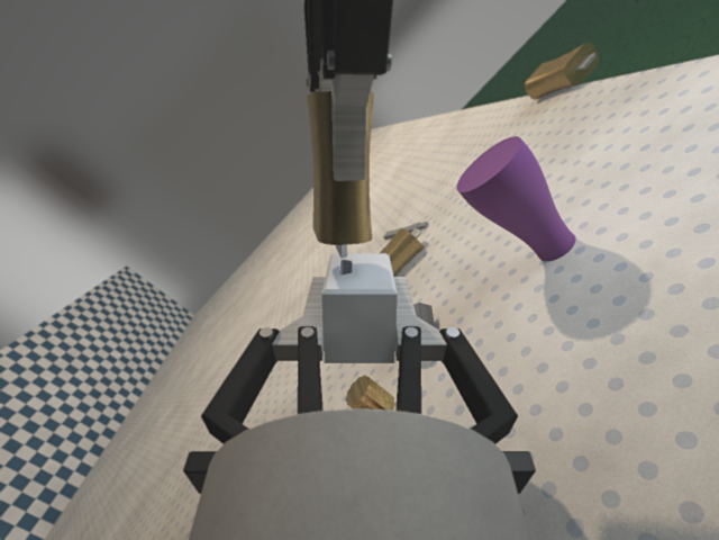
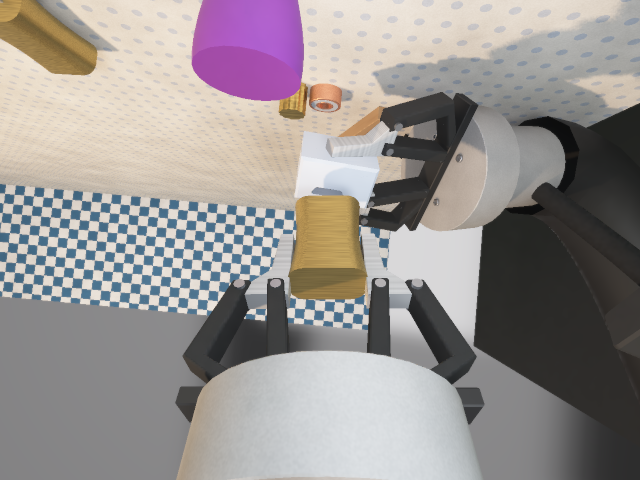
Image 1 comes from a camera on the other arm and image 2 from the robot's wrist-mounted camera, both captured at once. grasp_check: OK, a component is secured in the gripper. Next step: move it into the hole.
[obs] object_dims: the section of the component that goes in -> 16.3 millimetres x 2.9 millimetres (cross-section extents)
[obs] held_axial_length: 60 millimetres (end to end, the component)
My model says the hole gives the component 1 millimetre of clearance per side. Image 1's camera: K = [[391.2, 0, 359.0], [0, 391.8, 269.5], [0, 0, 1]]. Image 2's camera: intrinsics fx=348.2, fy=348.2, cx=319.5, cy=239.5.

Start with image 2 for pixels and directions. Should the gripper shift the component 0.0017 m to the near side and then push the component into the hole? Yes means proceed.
No. Twist the component 12° clockwise, as seen from its rear end. Then make that move, and guide it straight in.

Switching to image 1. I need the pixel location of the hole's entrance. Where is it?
(345, 266)

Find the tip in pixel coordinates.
(341, 252)

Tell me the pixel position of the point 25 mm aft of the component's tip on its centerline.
(340, 191)

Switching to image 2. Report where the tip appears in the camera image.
(327, 202)

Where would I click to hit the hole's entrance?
(327, 192)

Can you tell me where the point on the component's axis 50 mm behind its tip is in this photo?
(327, 267)

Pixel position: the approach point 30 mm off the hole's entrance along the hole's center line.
(328, 227)

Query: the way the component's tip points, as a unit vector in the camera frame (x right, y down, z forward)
[0.01, -0.68, 0.73]

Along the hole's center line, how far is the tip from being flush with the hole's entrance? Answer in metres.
0.0064 m

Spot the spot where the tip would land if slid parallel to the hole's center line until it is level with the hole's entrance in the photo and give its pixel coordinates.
(327, 195)

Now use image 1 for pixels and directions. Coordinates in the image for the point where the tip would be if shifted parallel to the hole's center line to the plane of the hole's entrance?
(341, 266)
